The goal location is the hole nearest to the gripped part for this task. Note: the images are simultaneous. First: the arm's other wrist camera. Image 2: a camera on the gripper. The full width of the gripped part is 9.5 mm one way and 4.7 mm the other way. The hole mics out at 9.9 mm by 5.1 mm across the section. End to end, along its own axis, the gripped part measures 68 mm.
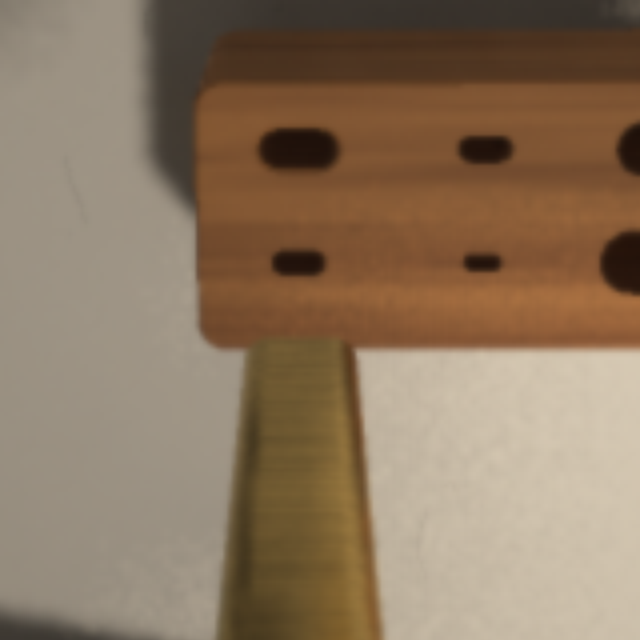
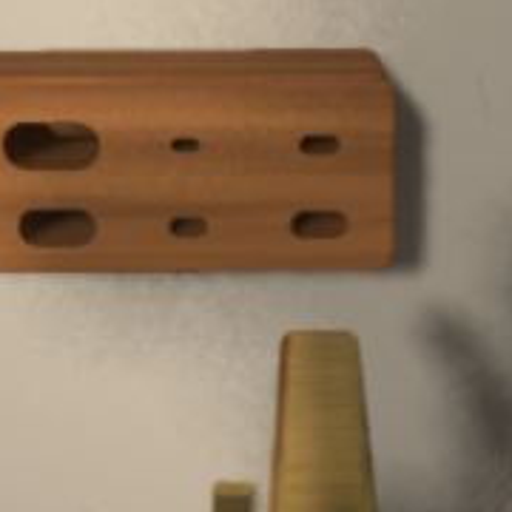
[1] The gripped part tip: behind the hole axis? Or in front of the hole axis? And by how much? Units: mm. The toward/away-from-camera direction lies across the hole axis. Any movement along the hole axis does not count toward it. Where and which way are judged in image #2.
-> in front, 3 mm
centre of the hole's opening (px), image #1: (298, 149)
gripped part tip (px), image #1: (300, 362)
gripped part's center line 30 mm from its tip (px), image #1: (299, 613)
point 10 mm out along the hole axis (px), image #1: (298, 176)
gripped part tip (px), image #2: (319, 346)
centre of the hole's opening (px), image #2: (319, 226)
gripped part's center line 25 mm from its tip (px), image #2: (321, 494)
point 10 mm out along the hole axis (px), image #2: (320, 248)
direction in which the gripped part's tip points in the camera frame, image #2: [0.00, -0.20, 0.98]
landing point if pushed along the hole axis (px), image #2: (319, 208)
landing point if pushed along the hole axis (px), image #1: (299, 175)
